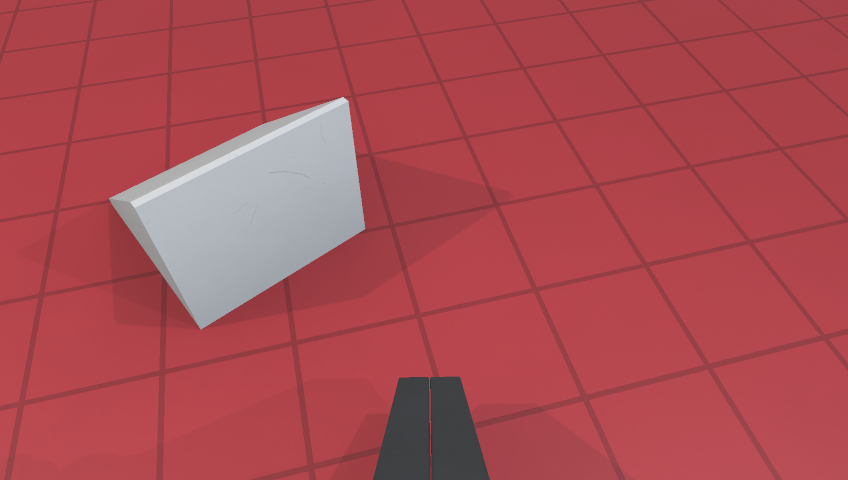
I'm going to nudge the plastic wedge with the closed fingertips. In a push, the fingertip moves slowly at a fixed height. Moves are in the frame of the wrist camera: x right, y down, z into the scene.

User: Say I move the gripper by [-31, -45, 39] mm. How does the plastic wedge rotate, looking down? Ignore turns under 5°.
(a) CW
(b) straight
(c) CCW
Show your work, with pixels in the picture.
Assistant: The push goes from [430, 416] to [309, 197].
In the picture, it goes mostly up.
The center of mass is at [237, 195]. Projected to the push's height, it's at [240, 204].
The push's line passes right of the center of mass.
Pushing up, right of the center of mass, turns it counterclockwise.
Answer: c

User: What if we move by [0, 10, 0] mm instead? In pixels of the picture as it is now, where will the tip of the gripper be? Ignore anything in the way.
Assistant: [430, 465]
